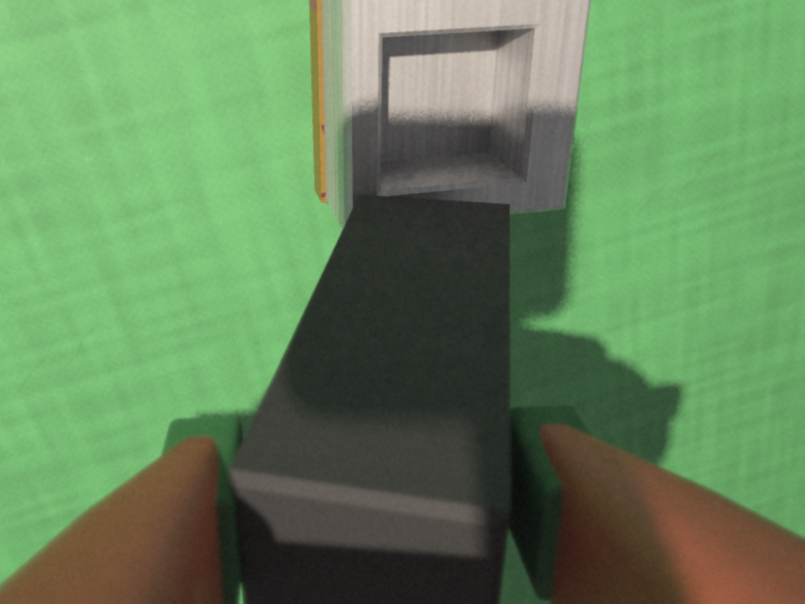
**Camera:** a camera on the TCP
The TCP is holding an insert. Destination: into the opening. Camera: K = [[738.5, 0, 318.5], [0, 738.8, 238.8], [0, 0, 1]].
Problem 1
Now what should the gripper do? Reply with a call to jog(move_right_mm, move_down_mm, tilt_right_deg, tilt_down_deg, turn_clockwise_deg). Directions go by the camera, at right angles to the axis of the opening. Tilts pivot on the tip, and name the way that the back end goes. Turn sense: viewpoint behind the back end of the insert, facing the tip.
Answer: jog(5.8, -30.2, 24, -1, 0)

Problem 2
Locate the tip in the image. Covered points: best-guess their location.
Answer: [430, 262]

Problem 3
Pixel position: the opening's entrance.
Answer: [457, 112]

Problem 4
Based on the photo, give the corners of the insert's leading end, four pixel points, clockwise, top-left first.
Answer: [365, 198], [502, 206], [492, 324], [365, 312]

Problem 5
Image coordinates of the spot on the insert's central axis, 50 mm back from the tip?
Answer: [399, 414]

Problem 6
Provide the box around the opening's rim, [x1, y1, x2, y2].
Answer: [381, 29, 537, 192]

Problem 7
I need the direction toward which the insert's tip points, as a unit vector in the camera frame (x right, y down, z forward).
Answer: [0.22, -0.43, 0.88]

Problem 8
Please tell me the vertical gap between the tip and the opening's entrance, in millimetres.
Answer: 5.9 mm

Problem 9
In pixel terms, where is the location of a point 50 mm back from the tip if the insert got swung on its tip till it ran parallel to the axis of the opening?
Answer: [540, 409]

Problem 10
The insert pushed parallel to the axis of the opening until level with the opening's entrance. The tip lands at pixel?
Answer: [421, 250]

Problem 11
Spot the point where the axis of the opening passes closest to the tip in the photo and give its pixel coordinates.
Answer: [468, 120]

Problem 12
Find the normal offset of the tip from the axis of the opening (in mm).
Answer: 30.7 mm
